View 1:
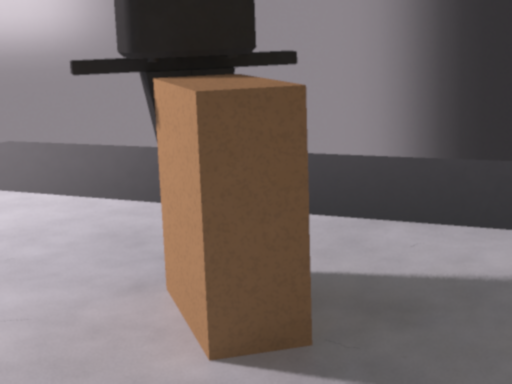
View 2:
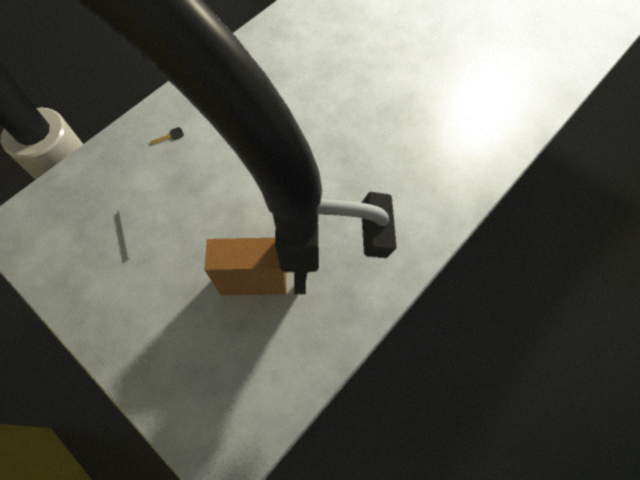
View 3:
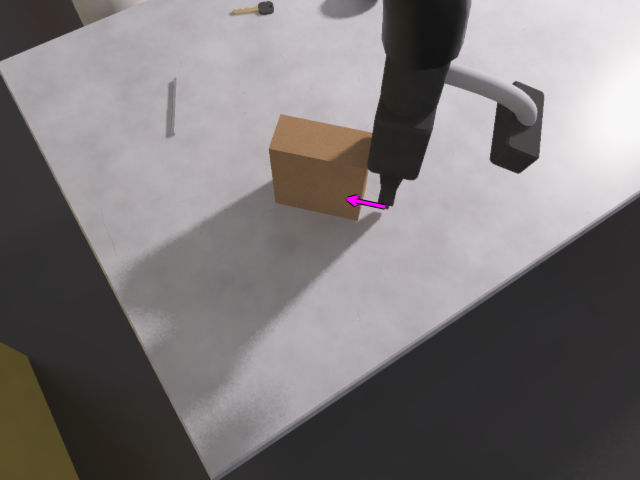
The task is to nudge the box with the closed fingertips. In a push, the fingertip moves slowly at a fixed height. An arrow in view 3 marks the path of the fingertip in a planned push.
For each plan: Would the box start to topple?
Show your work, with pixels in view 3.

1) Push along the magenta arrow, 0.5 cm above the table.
Center of mass: (321, 170)
Path: (384, 206) to (348, 199)
The push is 0.5 cm up, and the edge of the base is 4.1 cm past the center of mass.
Tipping takes table friction over about 8.2, and most tables have less.
Answer: No
